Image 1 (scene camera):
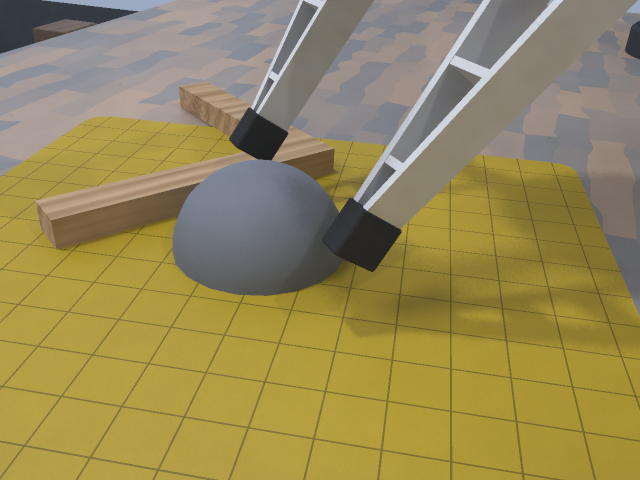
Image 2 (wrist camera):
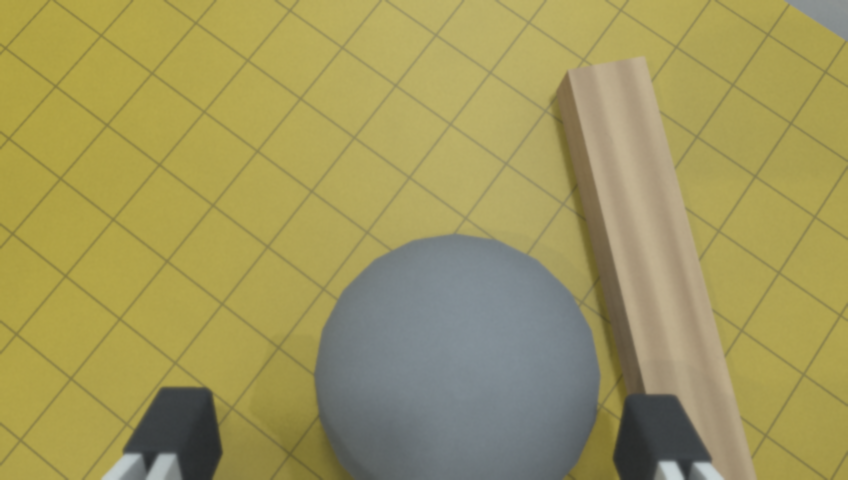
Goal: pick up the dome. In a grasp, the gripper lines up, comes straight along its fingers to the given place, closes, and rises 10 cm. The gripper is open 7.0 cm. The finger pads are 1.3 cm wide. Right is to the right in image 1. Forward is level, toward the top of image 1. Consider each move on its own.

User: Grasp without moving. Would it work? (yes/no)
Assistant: no

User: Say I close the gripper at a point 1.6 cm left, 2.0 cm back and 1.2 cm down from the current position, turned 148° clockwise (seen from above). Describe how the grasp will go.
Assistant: It slips out as the fingers close.

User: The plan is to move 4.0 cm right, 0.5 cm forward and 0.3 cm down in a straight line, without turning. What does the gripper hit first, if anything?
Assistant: Nothing

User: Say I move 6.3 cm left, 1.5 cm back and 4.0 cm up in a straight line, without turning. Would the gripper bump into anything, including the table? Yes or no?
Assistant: No
